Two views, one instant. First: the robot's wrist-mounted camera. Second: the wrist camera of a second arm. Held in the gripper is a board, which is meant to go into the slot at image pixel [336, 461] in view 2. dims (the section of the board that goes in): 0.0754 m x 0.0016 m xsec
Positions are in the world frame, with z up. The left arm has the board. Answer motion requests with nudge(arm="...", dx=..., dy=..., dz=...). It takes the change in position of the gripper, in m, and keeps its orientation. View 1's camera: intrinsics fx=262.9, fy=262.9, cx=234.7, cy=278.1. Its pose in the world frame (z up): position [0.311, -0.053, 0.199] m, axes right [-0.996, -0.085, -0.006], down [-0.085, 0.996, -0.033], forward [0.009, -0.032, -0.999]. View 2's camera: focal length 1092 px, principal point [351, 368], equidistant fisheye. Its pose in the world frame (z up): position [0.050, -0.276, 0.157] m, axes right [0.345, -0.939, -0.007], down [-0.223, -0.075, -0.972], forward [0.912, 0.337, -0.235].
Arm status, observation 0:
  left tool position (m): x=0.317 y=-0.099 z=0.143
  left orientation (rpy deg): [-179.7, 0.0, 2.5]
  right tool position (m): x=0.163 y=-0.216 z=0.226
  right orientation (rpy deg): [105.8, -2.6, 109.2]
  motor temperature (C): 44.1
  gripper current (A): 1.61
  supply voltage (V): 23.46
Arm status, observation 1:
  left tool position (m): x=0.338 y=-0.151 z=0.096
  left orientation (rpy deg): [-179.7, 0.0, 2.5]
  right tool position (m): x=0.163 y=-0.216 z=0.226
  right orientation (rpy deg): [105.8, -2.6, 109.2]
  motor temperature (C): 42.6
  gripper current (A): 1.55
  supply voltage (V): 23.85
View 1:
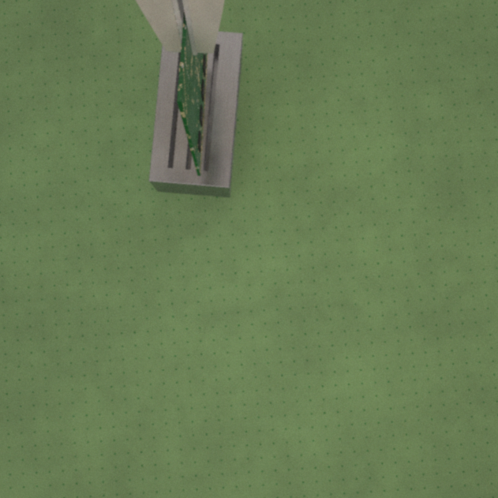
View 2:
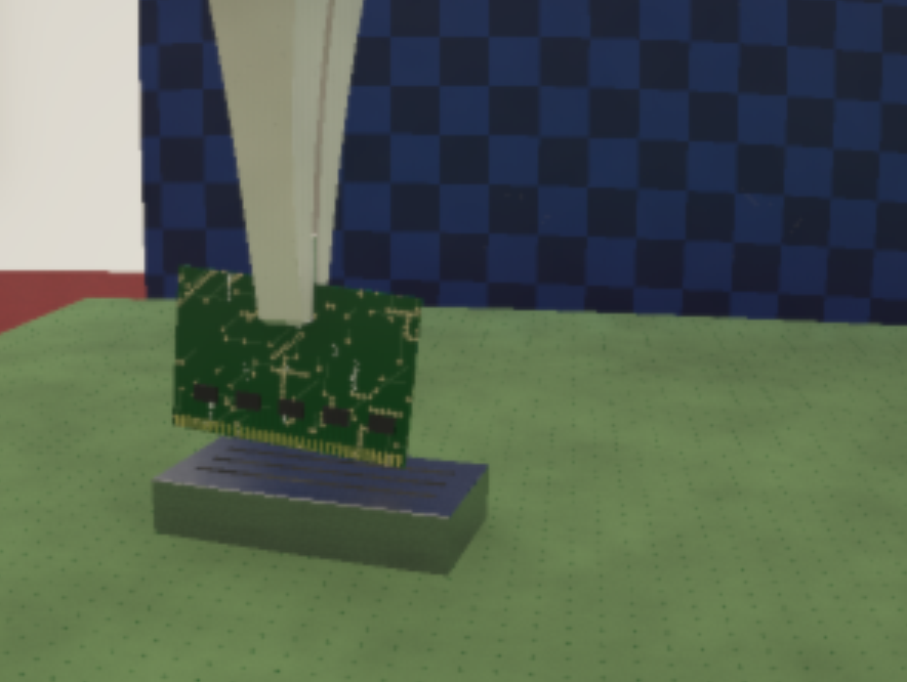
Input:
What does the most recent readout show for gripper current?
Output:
1.55 A

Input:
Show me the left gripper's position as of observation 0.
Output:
x=0.317 y=-0.099 z=0.143
